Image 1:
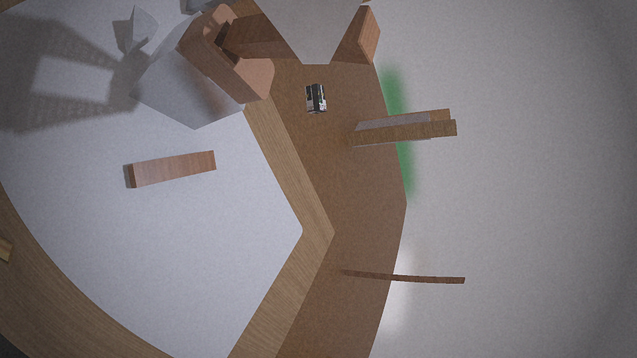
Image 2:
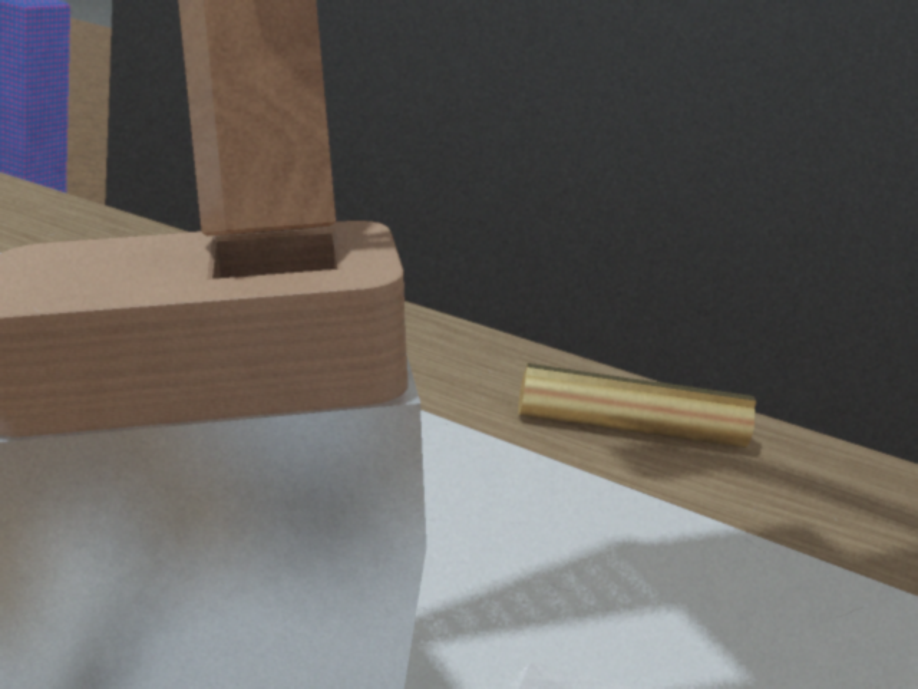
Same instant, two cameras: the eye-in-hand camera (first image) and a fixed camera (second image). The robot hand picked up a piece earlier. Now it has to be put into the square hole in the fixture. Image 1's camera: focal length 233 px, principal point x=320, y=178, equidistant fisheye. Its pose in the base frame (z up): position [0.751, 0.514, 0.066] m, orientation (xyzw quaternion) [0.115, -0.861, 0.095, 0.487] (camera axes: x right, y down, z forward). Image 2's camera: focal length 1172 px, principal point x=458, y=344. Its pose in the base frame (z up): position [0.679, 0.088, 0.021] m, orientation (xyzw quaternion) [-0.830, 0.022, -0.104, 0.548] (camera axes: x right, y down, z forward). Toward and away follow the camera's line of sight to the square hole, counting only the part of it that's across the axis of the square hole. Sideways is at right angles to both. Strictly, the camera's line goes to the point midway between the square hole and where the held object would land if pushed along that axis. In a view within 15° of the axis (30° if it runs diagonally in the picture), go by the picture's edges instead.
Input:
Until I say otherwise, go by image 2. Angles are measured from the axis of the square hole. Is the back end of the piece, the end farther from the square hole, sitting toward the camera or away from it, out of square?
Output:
Away from it
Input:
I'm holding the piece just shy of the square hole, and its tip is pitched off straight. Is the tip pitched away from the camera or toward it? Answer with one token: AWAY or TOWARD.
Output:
TOWARD
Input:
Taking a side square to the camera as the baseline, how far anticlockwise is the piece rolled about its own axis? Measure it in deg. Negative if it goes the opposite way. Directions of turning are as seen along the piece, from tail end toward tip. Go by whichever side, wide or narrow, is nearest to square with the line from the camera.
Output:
14.9
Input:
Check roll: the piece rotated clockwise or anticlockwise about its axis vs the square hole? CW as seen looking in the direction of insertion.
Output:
Anticlockwise
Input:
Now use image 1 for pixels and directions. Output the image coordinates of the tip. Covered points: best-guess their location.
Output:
x=237, y=39
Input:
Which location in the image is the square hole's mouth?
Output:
x=231, y=41
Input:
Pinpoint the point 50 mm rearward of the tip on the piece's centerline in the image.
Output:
x=283, y=34
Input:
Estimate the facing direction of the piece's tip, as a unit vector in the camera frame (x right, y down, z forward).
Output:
[-0.85, -0.30, 0.42]
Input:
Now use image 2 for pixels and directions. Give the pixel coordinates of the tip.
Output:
x=267, y=231
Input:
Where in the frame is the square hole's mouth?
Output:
x=274, y=252
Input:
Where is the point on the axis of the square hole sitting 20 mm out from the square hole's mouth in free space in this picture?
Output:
x=267, y=173
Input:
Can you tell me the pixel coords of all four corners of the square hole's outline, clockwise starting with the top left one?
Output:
x=215, y=237, x=331, y=229, x=338, y=268, x=211, y=278
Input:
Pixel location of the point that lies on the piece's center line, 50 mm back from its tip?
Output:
x=247, y=23
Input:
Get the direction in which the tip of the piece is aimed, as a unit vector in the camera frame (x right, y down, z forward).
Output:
[0.08, 0.99, 0.10]
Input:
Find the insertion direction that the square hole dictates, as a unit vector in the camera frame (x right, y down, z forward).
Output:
[0.03, 0.91, 0.41]
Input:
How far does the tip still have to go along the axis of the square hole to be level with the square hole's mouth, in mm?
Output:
6.0 mm
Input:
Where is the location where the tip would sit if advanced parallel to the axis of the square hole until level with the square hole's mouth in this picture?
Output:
x=269, y=254
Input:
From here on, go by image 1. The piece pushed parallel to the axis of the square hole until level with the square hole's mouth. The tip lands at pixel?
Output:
x=232, y=41
